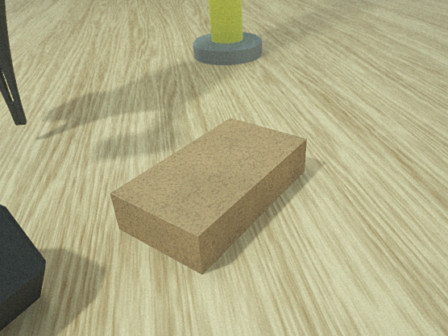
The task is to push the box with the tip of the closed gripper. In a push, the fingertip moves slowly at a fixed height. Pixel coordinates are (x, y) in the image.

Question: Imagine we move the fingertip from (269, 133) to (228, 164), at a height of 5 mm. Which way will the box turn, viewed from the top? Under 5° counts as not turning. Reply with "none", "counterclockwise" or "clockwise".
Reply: counterclockwise
